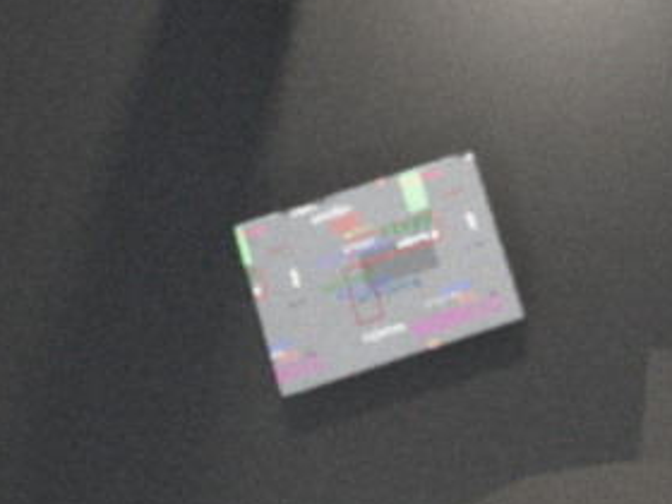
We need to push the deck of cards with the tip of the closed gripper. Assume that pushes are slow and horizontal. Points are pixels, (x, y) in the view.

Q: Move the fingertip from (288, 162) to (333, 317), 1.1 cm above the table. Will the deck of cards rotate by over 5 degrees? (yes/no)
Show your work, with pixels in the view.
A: In the view, it goes mostly down.
The center of mass is at (383, 272).
The push's line passes left of the center of mass.
Pushing down, left of the center of mass, turns it counterclockwise.
Answer: yes
